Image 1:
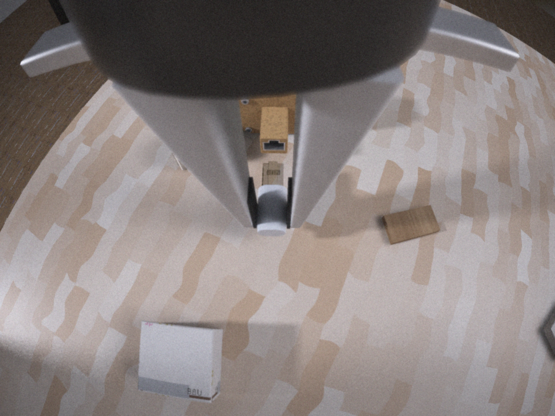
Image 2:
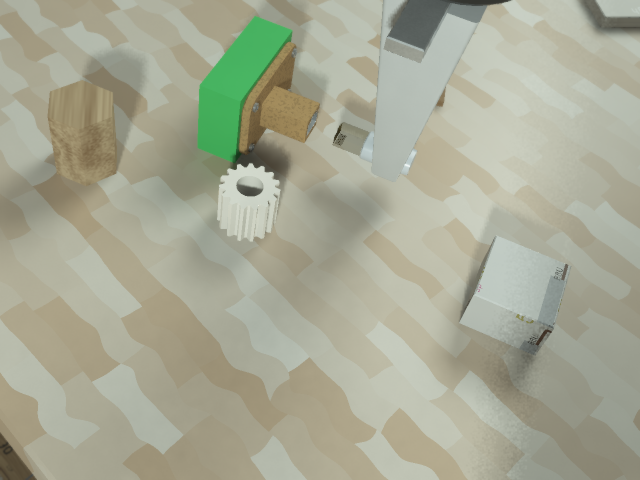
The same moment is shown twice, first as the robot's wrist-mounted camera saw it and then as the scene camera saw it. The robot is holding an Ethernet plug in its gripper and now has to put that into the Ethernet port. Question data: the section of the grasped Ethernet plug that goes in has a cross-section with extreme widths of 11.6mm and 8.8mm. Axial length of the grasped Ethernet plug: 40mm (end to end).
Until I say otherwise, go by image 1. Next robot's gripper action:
It's lined up and straight, so slide it straight in.
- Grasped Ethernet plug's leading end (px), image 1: (273, 166)
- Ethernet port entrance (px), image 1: (274, 146)
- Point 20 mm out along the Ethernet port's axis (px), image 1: (273, 175)
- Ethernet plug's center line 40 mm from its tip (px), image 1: (271, 232)
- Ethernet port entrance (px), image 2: (312, 123)
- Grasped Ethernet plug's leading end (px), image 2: (337, 133)
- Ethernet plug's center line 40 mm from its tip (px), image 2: (411, 162)
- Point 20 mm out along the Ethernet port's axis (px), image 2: (348, 137)
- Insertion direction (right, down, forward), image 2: [-0.91, -0.38, 0.14]
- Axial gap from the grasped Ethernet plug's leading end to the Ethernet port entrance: 14 mm
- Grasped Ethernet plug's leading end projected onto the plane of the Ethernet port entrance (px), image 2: (312, 123)
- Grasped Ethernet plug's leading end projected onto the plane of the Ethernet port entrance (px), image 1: (274, 146)
